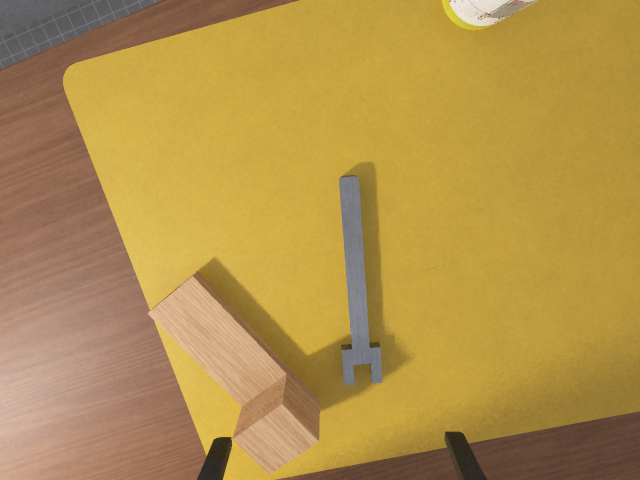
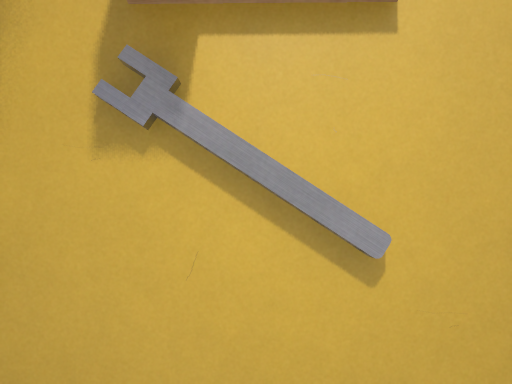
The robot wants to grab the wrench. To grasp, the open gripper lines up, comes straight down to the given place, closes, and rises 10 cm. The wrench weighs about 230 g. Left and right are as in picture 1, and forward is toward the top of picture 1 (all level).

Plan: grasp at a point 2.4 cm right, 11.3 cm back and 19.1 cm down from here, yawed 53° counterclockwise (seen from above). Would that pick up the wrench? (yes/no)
no
